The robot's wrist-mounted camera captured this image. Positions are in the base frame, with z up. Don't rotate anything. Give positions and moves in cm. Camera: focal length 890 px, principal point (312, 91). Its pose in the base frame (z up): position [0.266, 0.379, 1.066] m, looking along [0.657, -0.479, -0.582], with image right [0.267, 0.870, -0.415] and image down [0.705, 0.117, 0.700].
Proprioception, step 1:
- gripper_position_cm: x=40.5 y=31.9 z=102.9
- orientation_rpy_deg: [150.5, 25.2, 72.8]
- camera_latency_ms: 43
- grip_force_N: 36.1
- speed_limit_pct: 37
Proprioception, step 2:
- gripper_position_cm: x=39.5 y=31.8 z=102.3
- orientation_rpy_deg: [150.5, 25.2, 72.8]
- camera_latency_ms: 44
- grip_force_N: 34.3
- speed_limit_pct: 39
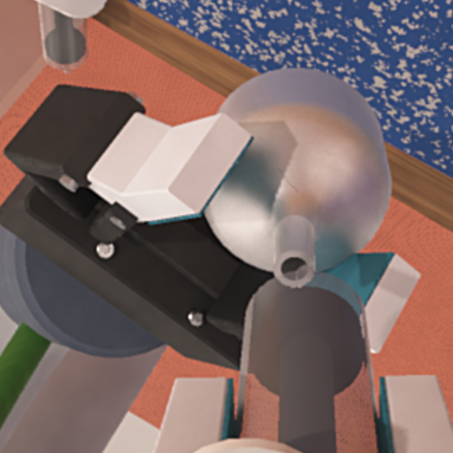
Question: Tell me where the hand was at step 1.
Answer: x=40.5 y=31.9 z=102.9

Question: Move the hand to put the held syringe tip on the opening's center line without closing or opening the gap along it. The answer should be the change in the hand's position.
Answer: x=0.0 y=-0.2 z=0.1
